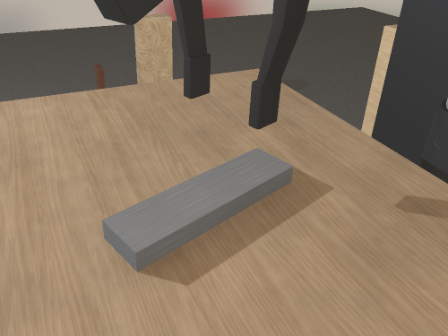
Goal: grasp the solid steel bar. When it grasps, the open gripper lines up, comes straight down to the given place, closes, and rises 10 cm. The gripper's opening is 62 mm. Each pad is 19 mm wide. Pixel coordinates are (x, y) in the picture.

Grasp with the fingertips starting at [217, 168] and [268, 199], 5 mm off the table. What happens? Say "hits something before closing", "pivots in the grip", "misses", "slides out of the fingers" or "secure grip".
pivots in the grip
